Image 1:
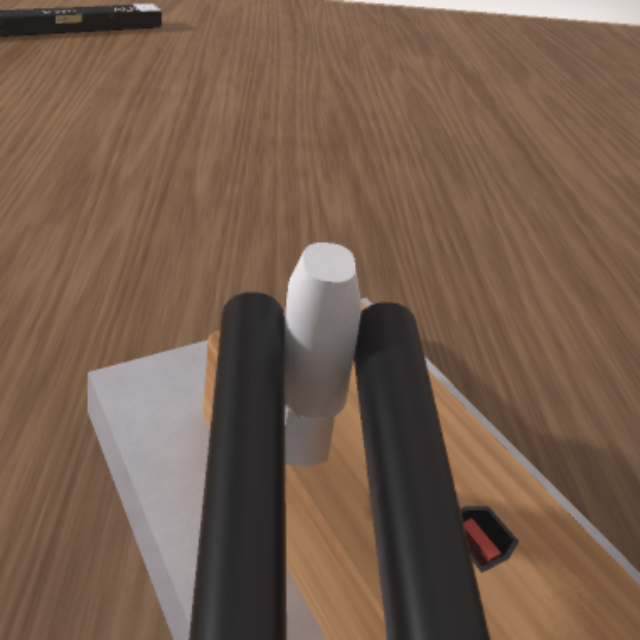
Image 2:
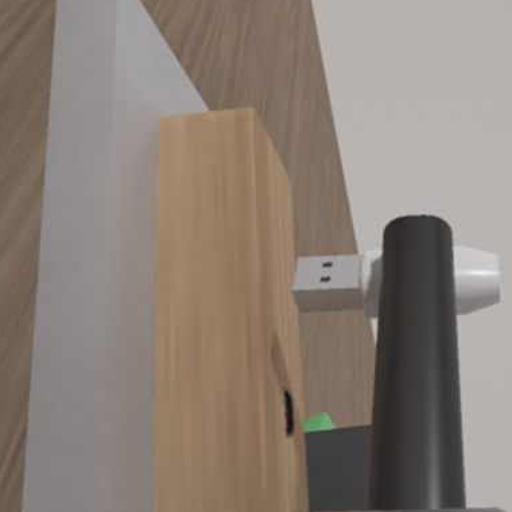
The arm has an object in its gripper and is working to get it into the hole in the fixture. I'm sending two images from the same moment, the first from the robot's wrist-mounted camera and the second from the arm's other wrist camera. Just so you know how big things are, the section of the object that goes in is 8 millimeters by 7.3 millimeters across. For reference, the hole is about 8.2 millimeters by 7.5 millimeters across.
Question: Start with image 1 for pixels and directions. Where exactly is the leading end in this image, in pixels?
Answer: [303, 444]

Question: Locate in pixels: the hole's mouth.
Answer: [481, 534]

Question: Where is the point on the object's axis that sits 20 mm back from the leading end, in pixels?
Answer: [317, 347]

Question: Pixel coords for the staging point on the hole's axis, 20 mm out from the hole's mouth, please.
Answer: [504, 428]

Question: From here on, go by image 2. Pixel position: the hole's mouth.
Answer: [289, 412]

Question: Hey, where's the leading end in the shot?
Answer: [298, 287]

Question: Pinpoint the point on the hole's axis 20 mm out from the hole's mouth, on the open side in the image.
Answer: [388, 401]

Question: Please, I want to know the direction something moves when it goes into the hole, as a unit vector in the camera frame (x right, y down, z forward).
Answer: [-0.99, 0.11, -0.02]

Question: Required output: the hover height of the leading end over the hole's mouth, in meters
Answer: 0.0070

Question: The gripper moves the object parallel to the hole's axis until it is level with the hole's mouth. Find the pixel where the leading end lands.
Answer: [259, 291]

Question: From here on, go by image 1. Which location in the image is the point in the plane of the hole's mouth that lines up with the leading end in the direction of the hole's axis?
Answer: [299, 479]

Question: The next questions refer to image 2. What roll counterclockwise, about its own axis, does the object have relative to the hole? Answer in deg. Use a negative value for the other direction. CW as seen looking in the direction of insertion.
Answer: -28

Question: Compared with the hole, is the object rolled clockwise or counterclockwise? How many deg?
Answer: 28 degrees clockwise

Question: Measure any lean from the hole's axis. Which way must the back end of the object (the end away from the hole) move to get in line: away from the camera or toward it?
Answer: Away from the camera

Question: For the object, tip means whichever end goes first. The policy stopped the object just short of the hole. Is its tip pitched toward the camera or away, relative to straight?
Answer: Its tip is pitched away from the camera.

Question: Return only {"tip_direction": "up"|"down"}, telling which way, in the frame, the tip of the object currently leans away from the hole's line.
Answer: {"tip_direction": "up"}

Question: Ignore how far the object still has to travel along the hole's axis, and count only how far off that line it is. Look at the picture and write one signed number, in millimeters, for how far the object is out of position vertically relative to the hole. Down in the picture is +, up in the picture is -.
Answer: -23.2 mm

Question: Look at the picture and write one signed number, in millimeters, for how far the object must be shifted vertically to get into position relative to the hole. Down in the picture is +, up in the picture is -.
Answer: +23.2 mm

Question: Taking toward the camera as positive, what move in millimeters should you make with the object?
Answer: -16.8 mm

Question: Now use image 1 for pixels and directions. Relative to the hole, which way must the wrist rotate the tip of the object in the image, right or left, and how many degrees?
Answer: Right, 2 degrees

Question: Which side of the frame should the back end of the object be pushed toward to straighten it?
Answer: Left
